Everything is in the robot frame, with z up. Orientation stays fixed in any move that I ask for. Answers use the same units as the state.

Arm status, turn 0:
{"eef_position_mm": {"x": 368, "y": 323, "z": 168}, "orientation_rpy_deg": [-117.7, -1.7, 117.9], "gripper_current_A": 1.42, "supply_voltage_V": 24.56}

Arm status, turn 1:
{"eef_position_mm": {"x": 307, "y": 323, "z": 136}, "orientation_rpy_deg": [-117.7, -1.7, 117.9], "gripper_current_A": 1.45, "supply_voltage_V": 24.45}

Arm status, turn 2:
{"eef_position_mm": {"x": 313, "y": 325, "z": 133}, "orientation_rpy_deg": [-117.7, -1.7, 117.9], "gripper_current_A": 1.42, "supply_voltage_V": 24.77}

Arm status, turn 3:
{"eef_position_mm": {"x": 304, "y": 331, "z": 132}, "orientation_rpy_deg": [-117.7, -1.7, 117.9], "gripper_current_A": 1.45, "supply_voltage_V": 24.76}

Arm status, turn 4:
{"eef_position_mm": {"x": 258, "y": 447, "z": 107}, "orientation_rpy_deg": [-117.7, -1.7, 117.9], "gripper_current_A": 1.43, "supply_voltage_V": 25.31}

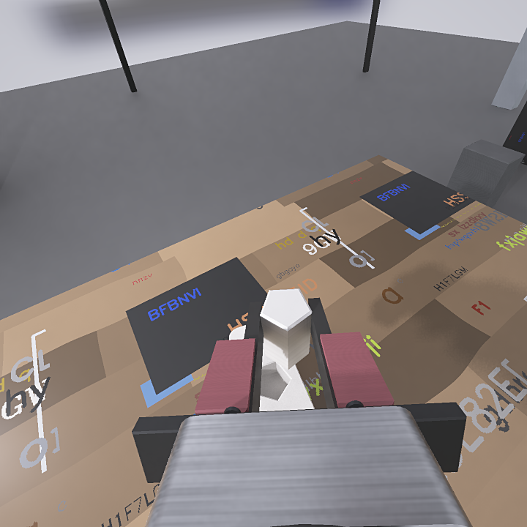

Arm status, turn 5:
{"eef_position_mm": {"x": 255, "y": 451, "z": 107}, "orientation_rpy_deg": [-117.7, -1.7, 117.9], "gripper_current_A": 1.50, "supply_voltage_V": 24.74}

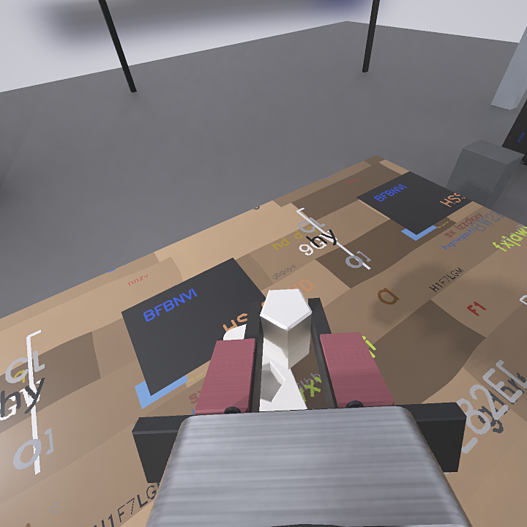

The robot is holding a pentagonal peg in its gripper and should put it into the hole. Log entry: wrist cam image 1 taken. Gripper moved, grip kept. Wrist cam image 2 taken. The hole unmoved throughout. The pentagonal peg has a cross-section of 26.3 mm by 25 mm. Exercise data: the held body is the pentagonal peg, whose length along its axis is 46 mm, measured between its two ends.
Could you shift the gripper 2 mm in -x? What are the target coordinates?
{"x": 253, "y": 451, "z": 107}
